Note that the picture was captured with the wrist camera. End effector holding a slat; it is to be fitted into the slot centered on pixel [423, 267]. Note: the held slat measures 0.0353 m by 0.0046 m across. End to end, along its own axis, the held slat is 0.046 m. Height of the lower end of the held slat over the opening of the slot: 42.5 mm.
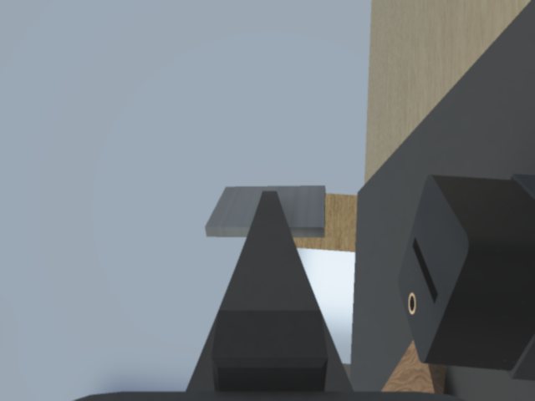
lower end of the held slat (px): (325, 209)
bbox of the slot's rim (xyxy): [412, 236, 438, 304]
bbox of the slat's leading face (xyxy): [324, 185, 325, 237]
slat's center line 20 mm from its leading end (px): (276, 209)
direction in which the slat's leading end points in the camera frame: [0.99, 0.00, -0.15]
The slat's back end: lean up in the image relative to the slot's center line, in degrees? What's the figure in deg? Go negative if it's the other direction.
-4
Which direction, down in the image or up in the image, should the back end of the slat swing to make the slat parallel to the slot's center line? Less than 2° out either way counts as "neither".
up
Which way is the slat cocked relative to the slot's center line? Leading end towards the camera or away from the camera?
towards
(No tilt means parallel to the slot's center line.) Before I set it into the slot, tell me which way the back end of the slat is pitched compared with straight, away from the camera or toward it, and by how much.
Away from the camera by 6°
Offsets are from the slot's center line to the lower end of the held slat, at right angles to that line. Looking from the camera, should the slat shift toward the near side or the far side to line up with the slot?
Far side
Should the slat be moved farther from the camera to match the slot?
Yes
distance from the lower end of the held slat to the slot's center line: 21.4 mm
